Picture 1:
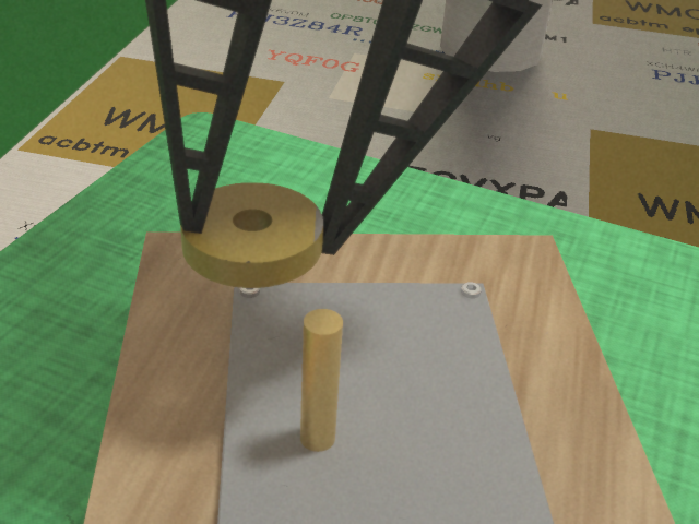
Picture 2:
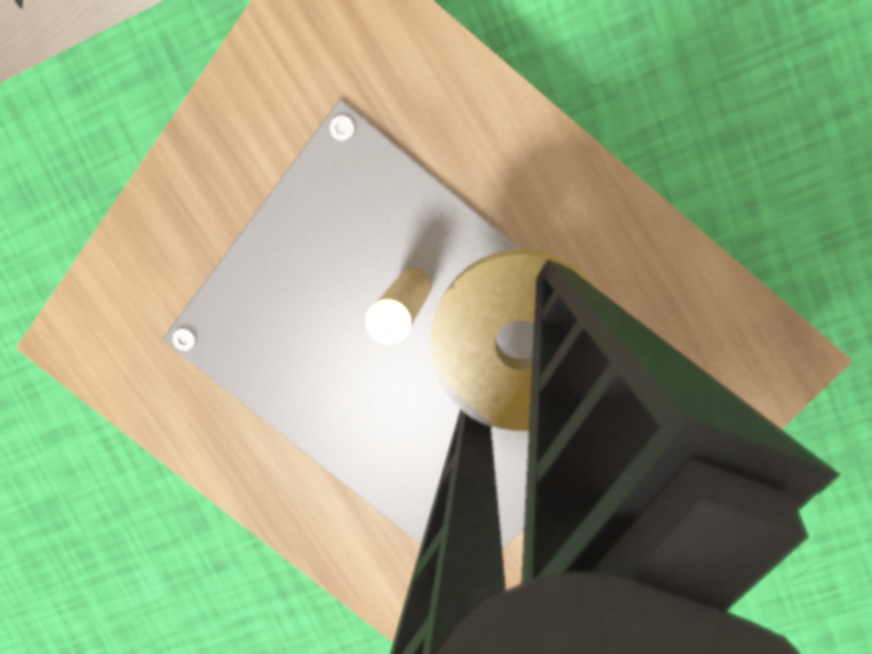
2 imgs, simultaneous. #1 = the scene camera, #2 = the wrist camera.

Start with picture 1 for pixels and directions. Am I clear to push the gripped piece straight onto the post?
No. Shift the gripped piece 19 mm right and 23 mm closer to the camera. Then push it straight on.
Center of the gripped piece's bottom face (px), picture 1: (252, 245)
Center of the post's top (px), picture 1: (323, 321)
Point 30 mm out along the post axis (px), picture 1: (327, 223)
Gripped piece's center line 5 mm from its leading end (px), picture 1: (252, 230)
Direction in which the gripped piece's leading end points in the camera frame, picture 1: [-0.06, 0.80, 0.60]
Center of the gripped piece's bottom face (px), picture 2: (520, 335)
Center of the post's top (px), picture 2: (388, 322)
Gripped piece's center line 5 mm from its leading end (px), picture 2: (520, 341)
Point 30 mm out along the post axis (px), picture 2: (361, 358)
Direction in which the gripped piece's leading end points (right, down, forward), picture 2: [0.10, -0.24, 0.96]
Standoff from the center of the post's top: 7 mm
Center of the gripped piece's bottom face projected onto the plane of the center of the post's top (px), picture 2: (520, 327)
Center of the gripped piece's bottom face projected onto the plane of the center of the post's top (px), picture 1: (253, 264)
